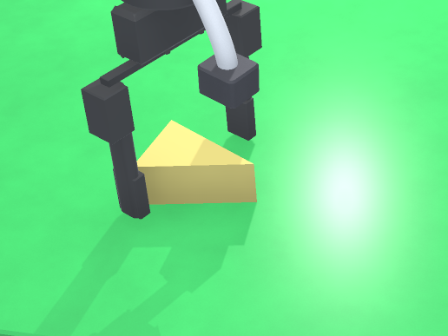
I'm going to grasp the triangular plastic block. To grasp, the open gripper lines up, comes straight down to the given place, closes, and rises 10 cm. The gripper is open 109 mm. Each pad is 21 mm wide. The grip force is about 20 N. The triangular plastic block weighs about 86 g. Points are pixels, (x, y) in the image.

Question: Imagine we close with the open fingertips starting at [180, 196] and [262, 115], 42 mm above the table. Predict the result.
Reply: The fingers miss it, and close on air.
